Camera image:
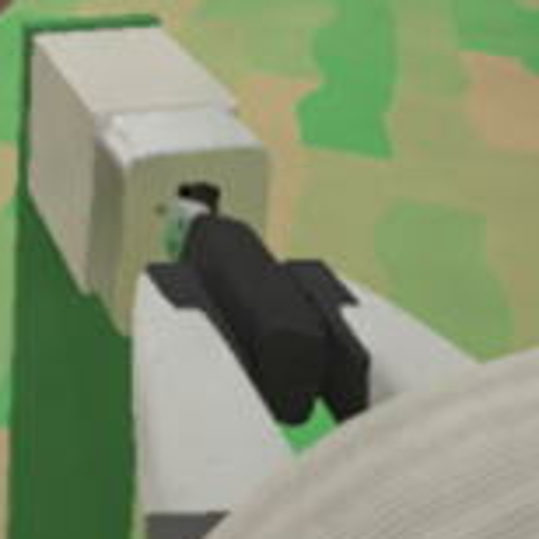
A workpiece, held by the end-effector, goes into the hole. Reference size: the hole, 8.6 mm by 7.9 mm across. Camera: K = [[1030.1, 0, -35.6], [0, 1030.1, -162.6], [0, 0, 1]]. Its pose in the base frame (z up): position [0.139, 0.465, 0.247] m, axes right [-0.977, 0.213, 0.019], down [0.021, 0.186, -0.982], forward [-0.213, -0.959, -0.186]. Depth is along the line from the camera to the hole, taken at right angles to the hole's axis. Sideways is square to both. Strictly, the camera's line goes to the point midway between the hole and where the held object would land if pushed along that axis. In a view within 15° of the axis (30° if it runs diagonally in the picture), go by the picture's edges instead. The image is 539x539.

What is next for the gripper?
Tilt the workpiece's tail end 2° right and 14° away from the camera, pivoting on its tip. Roll it 16° counterclockwise, as seen from its tail end. Move the workpiece 3.1 mm right and 7.2 mm away from the camera. Then guide it straight in.
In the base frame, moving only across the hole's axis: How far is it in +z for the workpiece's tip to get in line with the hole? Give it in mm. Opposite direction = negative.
-3.8
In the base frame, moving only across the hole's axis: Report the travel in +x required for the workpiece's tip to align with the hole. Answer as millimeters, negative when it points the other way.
-6.9
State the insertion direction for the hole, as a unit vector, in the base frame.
[0.00, -1.00, 0.00]
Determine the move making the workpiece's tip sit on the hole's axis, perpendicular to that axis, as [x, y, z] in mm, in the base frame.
[-6.9, 0.0, -3.8]
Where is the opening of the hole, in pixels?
(198, 205)
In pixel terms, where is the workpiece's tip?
(190, 227)
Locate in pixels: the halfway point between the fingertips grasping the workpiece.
(234, 301)
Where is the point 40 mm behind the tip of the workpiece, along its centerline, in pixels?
(277, 361)
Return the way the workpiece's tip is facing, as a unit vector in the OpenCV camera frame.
[-0.04, -0.02, 1.00]
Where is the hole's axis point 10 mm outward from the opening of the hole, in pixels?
(224, 238)
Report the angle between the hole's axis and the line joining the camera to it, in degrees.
39°
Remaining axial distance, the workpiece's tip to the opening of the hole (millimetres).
11.6 mm
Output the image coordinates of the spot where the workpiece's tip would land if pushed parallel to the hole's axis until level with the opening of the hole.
(161, 189)
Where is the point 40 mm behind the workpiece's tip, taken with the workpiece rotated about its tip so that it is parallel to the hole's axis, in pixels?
(331, 408)
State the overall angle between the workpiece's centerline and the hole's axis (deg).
14°
